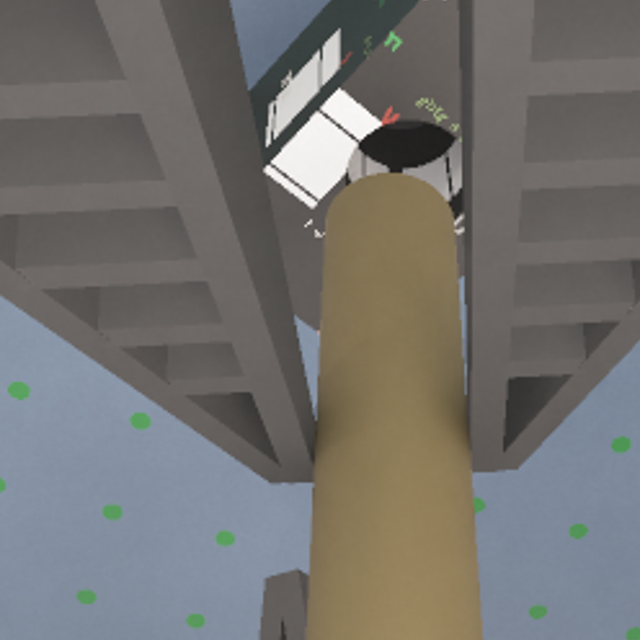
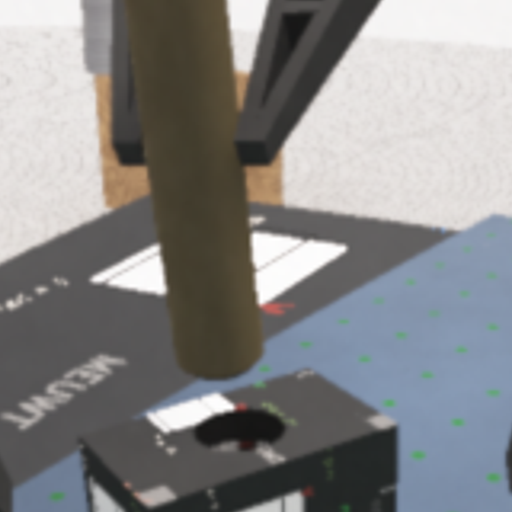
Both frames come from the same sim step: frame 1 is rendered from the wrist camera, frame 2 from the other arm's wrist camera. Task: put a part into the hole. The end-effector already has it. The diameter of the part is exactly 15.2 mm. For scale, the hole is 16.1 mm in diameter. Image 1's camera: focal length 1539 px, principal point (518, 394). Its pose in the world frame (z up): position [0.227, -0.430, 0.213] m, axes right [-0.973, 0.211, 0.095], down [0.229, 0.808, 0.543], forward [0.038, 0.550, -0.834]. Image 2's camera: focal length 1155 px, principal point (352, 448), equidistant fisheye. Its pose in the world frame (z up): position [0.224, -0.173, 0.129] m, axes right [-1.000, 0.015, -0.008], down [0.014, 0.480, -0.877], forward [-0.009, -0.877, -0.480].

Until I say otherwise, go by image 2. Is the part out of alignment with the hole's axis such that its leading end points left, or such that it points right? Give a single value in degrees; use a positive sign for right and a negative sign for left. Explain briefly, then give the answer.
Leading end at (221, 363)
50 mm back along its center line: (185, 80)
If it were straight, that would be at (205, 70)
The difference has a component of 20.4 px left
At about 6.57 px/mm, that's 20.4 / 6.57 = 3.1 mm
Its rear end leans asin(3.1 / 50) = 4° that way, so its leading end points right
Answer: +4

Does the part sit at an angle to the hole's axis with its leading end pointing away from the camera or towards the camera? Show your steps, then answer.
If it were straight, the part would be seen about 66° from end-on
It's seen about 60° from end-on
Its rear end leans 66 - 60 = 6° towards the camera, so its leading end points away from the camera
Answer: Away

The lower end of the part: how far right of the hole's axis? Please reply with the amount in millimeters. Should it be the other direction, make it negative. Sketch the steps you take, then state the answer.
Leading end at (221, 363), hole at (239, 429)
Gap along the axis ≈ 11.9 mm
Pushed straight in, it lands at (225, 426)
Its miss has a component of 13.7 px left
Scale that way ≈ 5.75 px/mm
Offset = 13.7 / 5.75 = 2.4 mm
Answer: -2.4

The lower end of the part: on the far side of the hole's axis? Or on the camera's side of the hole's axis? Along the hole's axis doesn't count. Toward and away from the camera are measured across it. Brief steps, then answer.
Image 2: leading end at (221, 363), hole at (239, 429)
Image 1: leading end at (390, 218), hole at (409, 180)
Let g be the gap along the axis, d the offset away from image 2's camera, and s the offset to the right in image 2
s ≈ -2.4 mm
In image 2 it looks 11.2 mm out along the axis: 0.89 g + 0.46 d = 11.2
In image 1 it looks 4.3 mm out along the axis: 0.42 g - 0.87 d - 0.25 s = 4.3
Solving: g = 11.8 mm, d = 1.5 mm
Answer: Far side

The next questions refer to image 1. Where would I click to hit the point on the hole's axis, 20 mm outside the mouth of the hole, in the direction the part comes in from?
(416, 254)

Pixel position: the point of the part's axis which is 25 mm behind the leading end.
(391, 349)

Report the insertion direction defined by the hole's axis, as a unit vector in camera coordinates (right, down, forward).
[-0.10, -0.54, 0.83]

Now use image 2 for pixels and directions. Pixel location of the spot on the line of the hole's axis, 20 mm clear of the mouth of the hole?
(233, 322)

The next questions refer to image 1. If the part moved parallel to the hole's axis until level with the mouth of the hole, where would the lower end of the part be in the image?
(387, 175)
